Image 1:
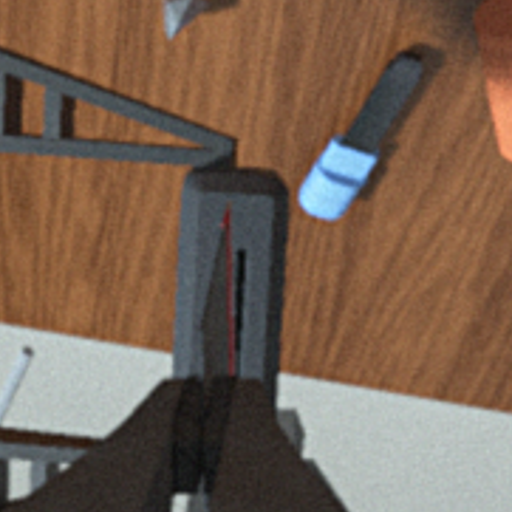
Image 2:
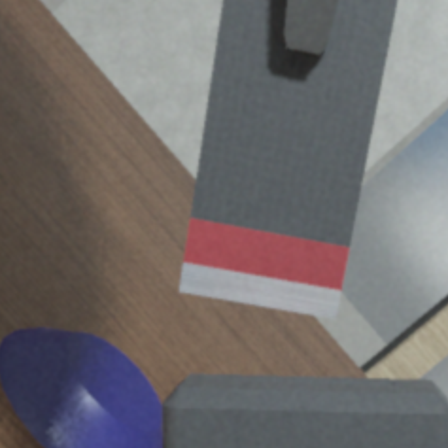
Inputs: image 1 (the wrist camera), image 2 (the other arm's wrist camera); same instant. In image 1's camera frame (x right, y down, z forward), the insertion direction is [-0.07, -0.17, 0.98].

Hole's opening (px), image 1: [238, 336]
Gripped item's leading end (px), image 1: [232, 289]
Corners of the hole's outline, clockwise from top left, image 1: [239, 249], [247, 250], [237, 421], [229, 421]
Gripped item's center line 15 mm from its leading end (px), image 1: [224, 332]
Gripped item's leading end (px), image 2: [258, 304]
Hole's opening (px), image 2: [313, 381]
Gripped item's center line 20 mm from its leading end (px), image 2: [283, 157]
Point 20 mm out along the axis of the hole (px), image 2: [316, 238]
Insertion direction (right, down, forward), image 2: [-0.03, 0.98, 0.19]
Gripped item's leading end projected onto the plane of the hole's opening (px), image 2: [257, 382]
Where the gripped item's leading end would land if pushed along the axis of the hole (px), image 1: [230, 275]
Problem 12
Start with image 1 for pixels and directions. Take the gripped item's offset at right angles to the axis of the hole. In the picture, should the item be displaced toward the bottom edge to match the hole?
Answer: Yes
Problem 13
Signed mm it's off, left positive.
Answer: 0.9 mm
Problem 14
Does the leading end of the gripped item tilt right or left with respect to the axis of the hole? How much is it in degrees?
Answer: 4° right
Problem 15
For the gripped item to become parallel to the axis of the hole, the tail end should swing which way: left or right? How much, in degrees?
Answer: 4° right
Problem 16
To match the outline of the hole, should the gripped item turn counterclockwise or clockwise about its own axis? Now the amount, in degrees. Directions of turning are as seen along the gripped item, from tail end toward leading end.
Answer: 4° clockwise
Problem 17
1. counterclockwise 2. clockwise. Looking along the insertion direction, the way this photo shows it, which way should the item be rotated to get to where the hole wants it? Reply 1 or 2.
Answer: 2
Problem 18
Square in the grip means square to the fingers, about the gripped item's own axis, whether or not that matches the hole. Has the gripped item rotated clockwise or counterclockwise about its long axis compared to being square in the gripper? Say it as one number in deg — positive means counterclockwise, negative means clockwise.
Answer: 0
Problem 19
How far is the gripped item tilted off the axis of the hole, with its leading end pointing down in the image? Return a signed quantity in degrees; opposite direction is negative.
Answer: -9
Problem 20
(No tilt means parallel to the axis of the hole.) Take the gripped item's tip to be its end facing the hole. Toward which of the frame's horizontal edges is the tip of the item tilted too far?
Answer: Toward the top edge
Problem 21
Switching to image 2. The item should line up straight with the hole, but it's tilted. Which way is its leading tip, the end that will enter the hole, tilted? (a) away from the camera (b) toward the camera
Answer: a
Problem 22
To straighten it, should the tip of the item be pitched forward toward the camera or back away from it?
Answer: The tip should be pitched forward toward the camera.
